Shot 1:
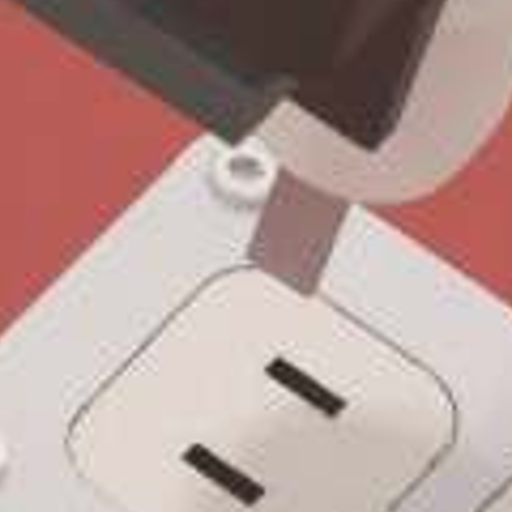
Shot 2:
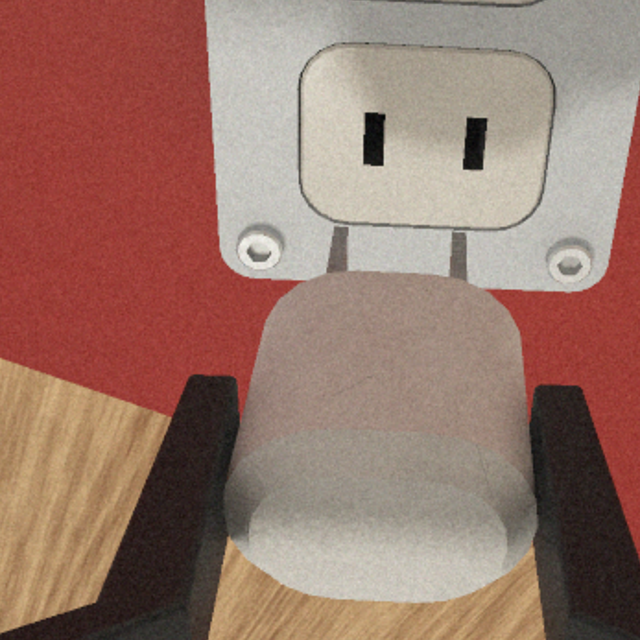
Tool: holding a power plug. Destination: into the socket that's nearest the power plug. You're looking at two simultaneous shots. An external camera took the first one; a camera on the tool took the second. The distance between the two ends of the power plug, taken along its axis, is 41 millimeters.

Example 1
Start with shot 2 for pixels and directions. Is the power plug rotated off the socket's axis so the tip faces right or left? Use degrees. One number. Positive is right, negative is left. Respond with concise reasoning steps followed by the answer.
Tip at (399, 251)
30 mm back along its center line: (385, 442)
If it were straight, that would be at (393, 442)
The difference has a component of 8.0 px left
At about 11.72 px/mm, that's 8.0 / 11.72 = 0.7 mm
Its tail end leans asin(0.7 / 30) = 1° that way, so its tip points right
Answer: 1
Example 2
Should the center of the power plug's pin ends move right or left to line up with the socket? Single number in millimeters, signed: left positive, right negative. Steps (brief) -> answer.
Tip at (399, 251), socket at (424, 142)
Gap along the axis ≈ 21.6 mm
Pushed straight in, it lands at (402, 159)
Its miss has a component of 22.0 px left
Scale that way ≈ 7.92 px/mm
Offset = 22.0 / 7.92 = 2.8 mm
Answer: -2.8
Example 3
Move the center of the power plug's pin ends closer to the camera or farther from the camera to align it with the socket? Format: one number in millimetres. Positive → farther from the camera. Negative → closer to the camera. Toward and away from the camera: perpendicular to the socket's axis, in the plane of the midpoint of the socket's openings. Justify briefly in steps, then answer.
Shot 2: tip at (399, 251), socket at (424, 142)
Shot 1: tip at (319, 233), socket at (264, 430)
Let g be the gap along the axis, d the offset away from shot 2's camera, and s the offset to the right in shot 2
s ≈ -2.8 mm
In shot 2 it looks 12.0 mm out along the axis: 0.45 g + 0.89 d + 0.02 s = 12.0
In shot 1 it looks 16.5 mm out along the axis: 0.65 g + 0.19 d - 0.74 s = 16.5
Solving: g = 21.4 mm, d = 2.7 mm
Answer: -2.7
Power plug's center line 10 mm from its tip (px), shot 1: (351, 154)
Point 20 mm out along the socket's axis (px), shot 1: (323, 282)
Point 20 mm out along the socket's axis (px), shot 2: (425, 224)
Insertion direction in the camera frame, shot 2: [0.00, -0.54, 0.84]
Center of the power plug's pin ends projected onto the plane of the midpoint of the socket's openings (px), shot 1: (255, 394)
